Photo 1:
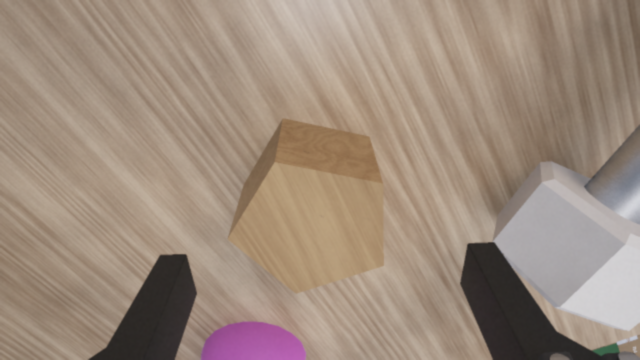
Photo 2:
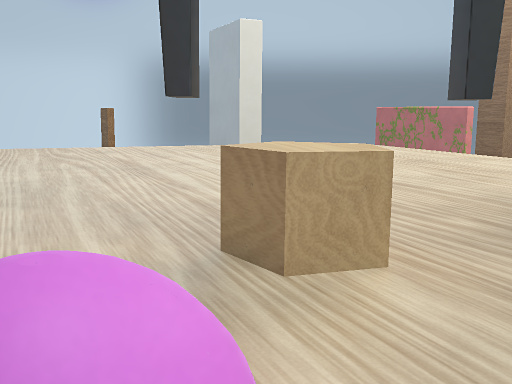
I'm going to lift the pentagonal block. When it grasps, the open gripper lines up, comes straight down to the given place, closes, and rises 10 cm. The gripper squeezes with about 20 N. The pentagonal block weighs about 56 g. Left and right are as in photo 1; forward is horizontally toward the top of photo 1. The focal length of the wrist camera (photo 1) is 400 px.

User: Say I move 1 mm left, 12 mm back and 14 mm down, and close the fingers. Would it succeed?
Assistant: No
